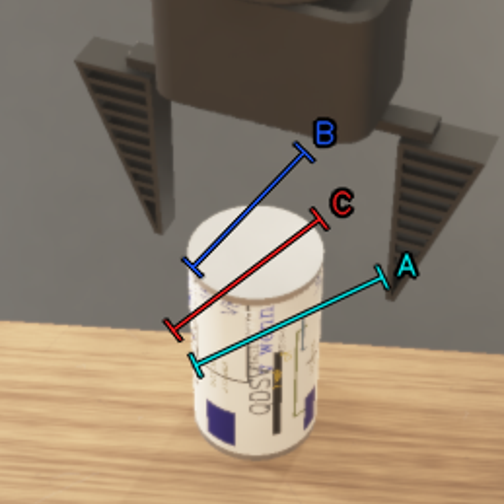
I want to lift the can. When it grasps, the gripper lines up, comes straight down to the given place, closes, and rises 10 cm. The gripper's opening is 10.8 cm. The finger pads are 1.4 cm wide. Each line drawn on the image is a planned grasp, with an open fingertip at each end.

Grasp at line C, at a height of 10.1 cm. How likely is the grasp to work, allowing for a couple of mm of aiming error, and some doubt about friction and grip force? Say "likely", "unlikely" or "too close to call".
likely
